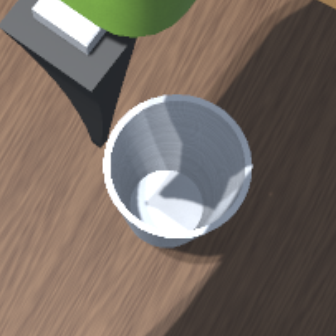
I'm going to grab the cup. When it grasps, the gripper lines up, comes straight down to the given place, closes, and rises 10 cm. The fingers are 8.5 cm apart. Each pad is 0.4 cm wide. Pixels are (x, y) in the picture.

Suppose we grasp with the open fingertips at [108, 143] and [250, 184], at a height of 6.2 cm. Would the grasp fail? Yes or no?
No
